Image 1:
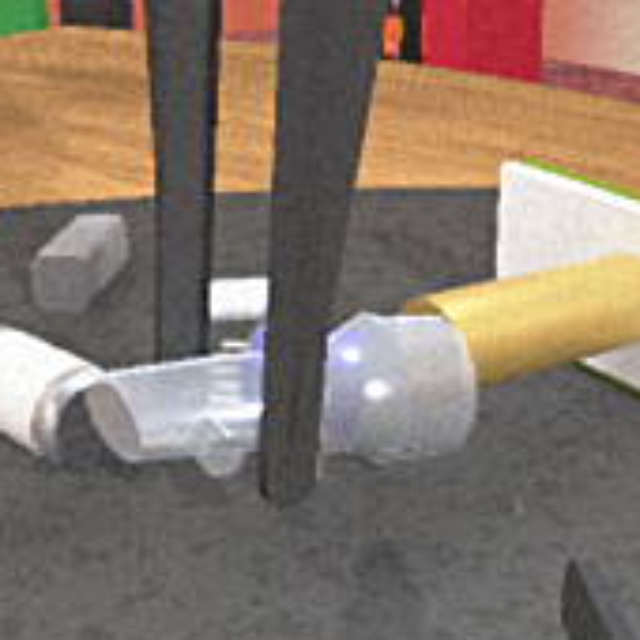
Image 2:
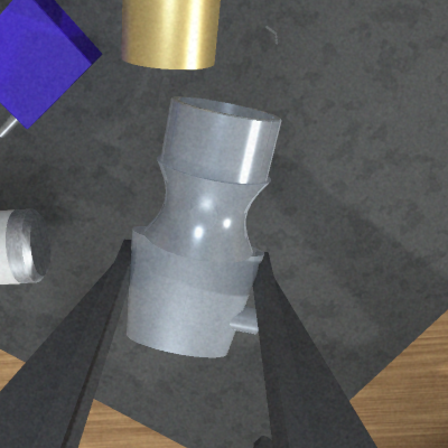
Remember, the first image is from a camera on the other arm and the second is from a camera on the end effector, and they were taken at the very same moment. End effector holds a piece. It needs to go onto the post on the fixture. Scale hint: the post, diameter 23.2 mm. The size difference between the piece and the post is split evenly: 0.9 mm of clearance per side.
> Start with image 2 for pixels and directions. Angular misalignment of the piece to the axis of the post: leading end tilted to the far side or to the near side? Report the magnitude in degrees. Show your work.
Leading end at (226, 107)
50 mm back along its center line: (189, 283)
If it were straight, that would be at (208, 276)
The difference has a component of 10.4 px to the near side
At about 1.67 px/mm, that's 10.4 / 1.67 = 6.2 mm
Its back end leans asin(6.2 / 50) = 7° that way, so its leading end points to the far side
Answer: far side, 7°
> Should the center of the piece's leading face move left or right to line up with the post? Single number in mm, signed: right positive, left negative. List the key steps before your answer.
Leading end at (226, 107), post at (168, 60)
Gap along the axis ≈ 10.6 mm
Pushed straight on, it lands at (231, 65)
Its miss has a component of 63.2 px right
Scale that way ≈ 4.01 px/mm
Offset = 63.2 / 4.01 = 15.8 mm
Answer: -15.8
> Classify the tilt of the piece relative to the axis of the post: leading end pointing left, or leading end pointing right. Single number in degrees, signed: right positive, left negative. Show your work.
Leading end at (226, 107)
50 mm back along its center line: (189, 283)
If it were straight, that would be at (208, 276)
The difference has a component of 18.7 px left
At about 3.4 px/mm, that's 18.7 / 3.4 = 5.5 mm
Its back end leans asin(5.5 / 50) = 6° that way, so its leading end points right
Answer: 6
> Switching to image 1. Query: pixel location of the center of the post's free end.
(427, 349)
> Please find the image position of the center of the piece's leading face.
(436, 385)
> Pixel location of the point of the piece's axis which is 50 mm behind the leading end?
(213, 405)
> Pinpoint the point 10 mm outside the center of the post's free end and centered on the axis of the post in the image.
(391, 359)
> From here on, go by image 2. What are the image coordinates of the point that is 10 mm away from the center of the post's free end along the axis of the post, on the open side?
(165, 100)
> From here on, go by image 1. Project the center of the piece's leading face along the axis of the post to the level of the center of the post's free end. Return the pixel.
(474, 374)
